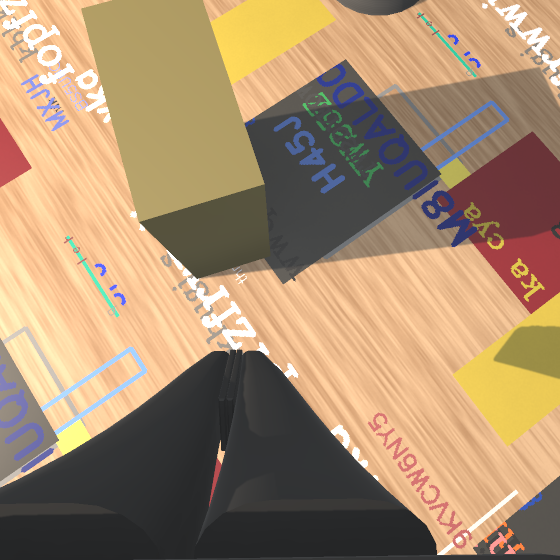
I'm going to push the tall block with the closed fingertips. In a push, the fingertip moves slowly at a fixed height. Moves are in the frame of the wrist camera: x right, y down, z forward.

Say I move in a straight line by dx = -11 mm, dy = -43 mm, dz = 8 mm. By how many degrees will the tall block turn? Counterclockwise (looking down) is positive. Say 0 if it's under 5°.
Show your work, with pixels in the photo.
The push goes from (237, 371) to (199, 196).
In the photo, it goes mostly up.
The center of mass is at (196, 159). Projected to the push's height, it's at (183, 127).
The push's line passes through the center of mass.
Pushing up, through the center of mass, slides it with almost no turn.
Answer: 0
